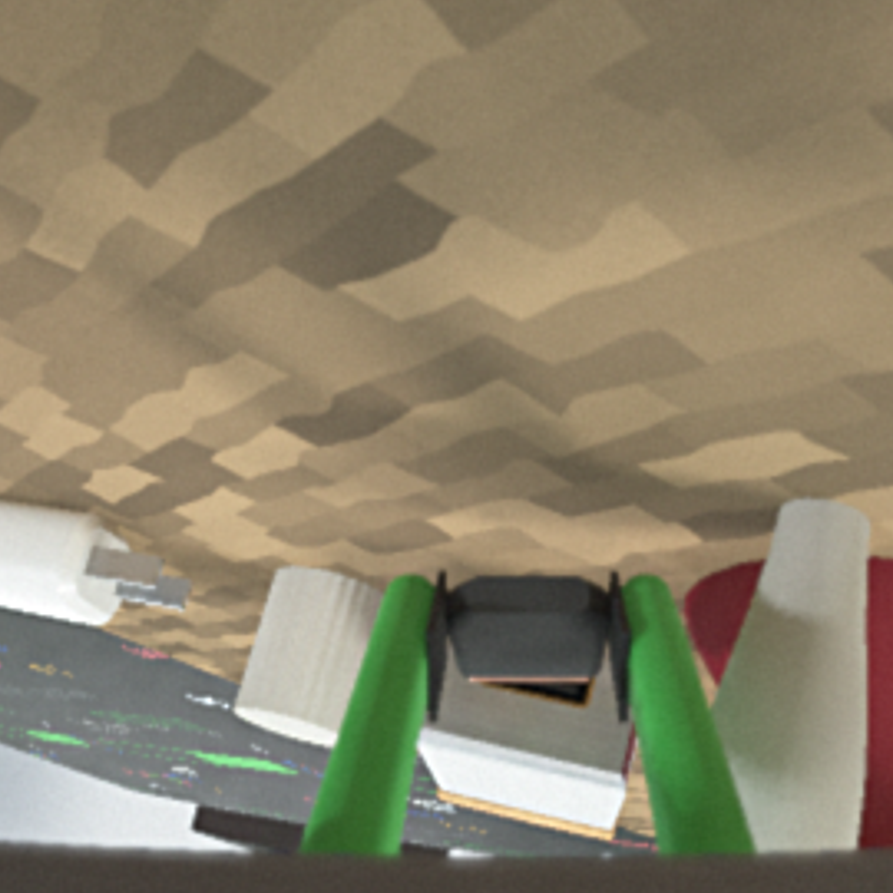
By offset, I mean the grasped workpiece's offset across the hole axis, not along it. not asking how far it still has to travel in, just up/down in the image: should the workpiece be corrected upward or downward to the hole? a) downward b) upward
b
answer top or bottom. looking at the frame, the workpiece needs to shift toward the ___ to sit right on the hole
top
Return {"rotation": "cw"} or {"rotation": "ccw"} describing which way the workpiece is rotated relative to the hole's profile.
{"rotation": "ccw"}
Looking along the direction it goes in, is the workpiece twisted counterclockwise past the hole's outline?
Yes.
